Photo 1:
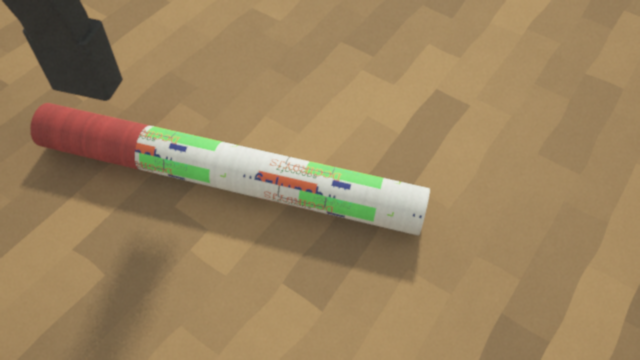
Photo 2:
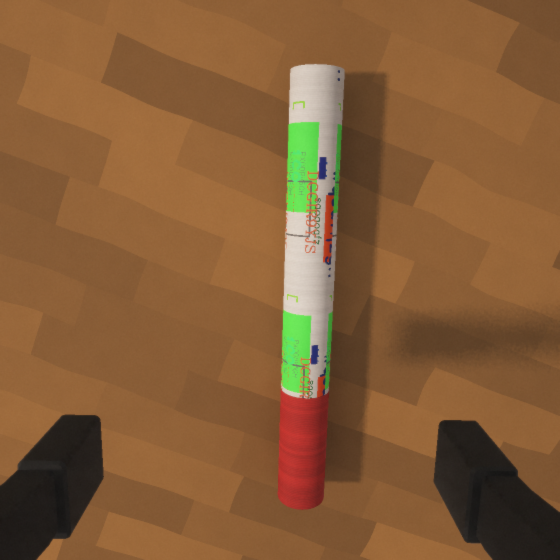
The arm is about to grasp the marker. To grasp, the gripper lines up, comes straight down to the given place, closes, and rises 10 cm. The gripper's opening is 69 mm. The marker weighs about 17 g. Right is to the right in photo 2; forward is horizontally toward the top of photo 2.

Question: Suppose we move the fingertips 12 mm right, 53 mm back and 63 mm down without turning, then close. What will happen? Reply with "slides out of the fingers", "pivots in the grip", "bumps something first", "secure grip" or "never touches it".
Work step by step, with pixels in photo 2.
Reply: Open fingertips: (209, 491) and (403, 494)
Their height above the table: 7 mm
Way in: clear.
The fingers overlap it by 9 mm from their tips.
Width at the pads: 15 mm
Once gripped, the pads press on it head-on.
Weight: about 17 g
Center of mass: (308, 302), 68 mm horizontally from the middle of where it's gripped
The pads can hold that.
Answer: secure grip
